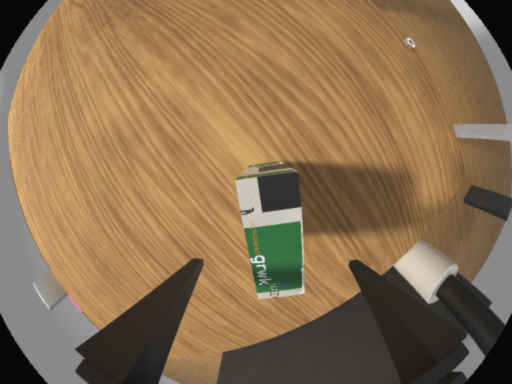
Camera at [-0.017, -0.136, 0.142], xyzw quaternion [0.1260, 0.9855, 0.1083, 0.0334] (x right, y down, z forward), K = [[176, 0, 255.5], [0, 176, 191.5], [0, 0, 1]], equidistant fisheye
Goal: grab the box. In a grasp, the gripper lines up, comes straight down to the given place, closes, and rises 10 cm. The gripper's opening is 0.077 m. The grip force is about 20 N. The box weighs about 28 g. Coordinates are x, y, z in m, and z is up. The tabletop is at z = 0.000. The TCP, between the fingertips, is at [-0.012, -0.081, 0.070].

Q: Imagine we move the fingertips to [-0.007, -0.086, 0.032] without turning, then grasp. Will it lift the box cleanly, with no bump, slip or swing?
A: Yes

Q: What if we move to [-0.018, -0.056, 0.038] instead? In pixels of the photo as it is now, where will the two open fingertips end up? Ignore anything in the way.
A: [237, 263] and [339, 262]

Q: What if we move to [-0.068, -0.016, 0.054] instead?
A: [316, 301] and [395, 286]
